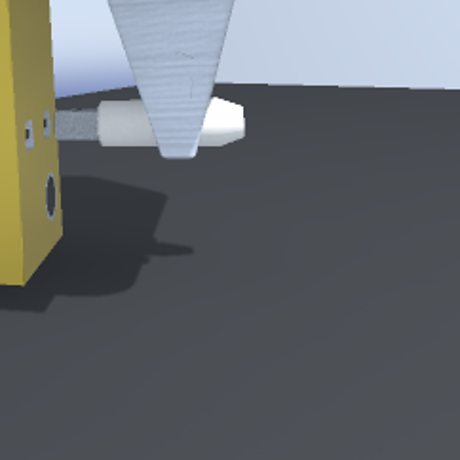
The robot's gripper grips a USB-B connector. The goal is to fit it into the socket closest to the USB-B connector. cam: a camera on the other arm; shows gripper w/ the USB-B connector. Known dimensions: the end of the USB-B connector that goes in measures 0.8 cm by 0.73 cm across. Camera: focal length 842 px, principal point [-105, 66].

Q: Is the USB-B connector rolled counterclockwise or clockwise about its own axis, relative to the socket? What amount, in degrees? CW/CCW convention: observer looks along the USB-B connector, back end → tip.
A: Hard to tell from this view: somewhere between 22.0° clockwise and 9.0° counterclockwise. A closer look or another angle would help.
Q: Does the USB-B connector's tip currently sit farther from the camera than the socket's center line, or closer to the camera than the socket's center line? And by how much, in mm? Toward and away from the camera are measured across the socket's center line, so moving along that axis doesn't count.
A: Hard to tell from this view: probably between 7.0 mm closer and 4.0 mm farther. A closer look or another angle would help.
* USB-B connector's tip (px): [57, 124]
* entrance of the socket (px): [46, 124]
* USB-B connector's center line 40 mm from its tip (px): [211, 122]
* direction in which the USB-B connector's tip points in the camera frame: [-0.92, 0.04, 0.39]
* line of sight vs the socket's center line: 77.3°
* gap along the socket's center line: 2.9 mm
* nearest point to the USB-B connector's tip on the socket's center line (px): [57, 124]
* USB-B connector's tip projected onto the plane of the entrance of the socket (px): [46, 124]
